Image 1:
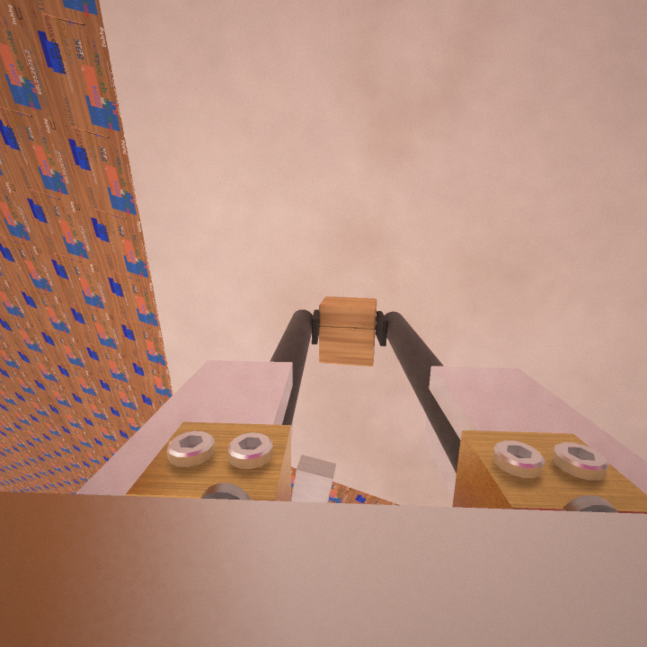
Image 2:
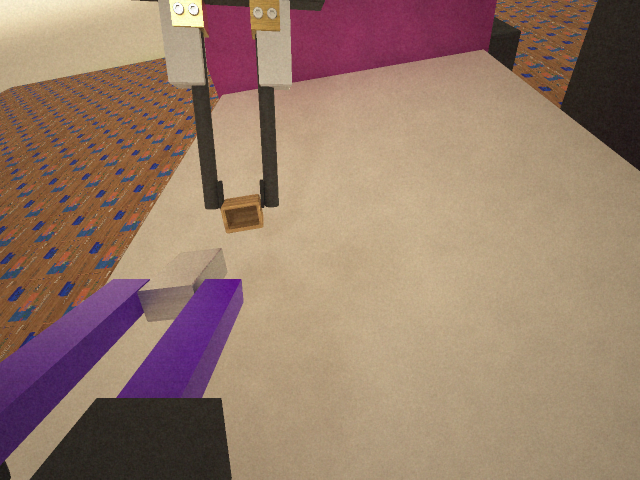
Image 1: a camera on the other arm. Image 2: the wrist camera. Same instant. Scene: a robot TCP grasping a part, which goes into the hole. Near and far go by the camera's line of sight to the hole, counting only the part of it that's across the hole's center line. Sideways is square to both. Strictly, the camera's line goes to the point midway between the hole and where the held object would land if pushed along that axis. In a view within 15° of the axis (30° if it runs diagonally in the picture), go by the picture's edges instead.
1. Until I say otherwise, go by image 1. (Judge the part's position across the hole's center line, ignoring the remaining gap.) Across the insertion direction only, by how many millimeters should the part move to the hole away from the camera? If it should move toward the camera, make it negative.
-3.4 mm

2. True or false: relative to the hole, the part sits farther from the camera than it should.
True

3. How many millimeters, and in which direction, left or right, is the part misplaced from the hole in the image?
14.3 mm, left

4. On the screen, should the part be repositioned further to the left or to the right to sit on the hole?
It should be repositioned further to the right.

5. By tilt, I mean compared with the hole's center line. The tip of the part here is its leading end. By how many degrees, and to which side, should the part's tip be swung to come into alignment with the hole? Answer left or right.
9.7 degrees, left

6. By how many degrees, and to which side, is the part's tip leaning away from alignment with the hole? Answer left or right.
9.7 degrees, right

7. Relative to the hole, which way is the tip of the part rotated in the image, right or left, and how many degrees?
Right, 9.7 degrees
